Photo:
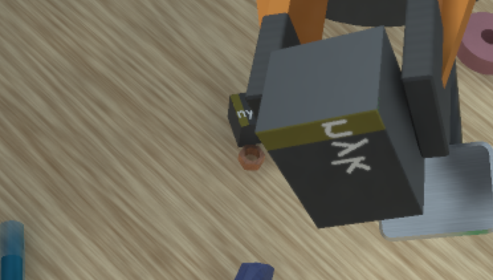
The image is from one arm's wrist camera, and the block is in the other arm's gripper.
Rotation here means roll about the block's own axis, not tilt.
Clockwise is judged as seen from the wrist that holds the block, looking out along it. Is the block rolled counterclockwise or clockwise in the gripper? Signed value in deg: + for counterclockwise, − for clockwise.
-5
